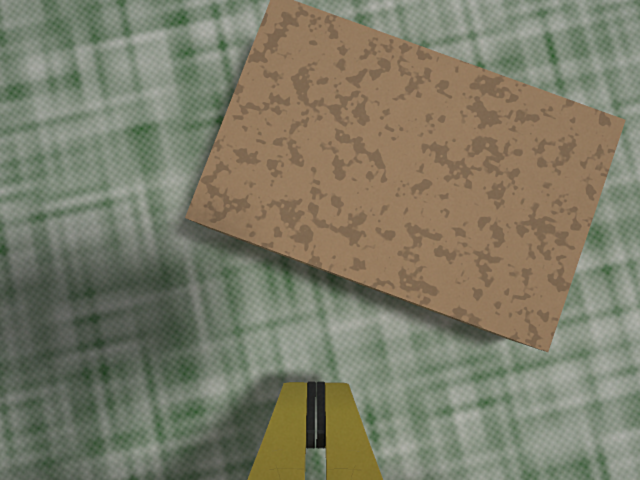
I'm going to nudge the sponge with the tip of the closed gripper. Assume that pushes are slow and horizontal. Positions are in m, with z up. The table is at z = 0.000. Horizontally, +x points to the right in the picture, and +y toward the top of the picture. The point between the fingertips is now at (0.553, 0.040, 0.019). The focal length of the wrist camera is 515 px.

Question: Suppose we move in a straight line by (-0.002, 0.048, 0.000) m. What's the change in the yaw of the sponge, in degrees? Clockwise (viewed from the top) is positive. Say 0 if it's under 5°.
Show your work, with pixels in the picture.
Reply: The push goes from (316, 389) to (310, 206).
In the picture, it goes mostly up.
The center of mass is at (398, 178). Projected to the push's height, it's at (401, 174).
The push's line passes left of the center of mass.
Pushing up, left of the center of mass, turns it clockwise.
Answer: 16

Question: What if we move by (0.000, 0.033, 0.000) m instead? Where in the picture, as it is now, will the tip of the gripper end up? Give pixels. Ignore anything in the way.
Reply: (316, 263)
